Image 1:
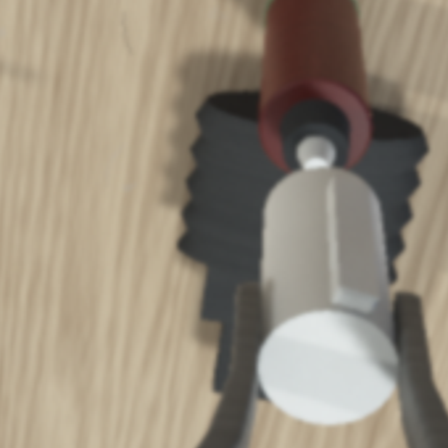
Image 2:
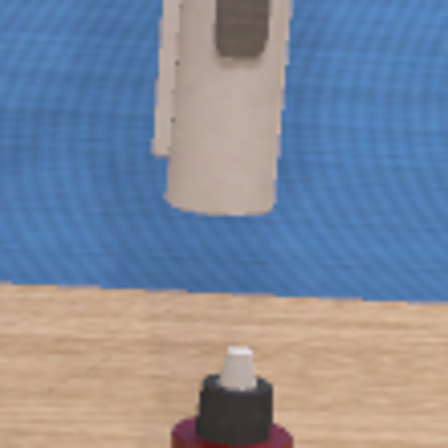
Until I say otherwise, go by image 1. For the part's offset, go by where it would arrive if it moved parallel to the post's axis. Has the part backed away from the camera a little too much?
No

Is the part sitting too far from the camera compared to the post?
No
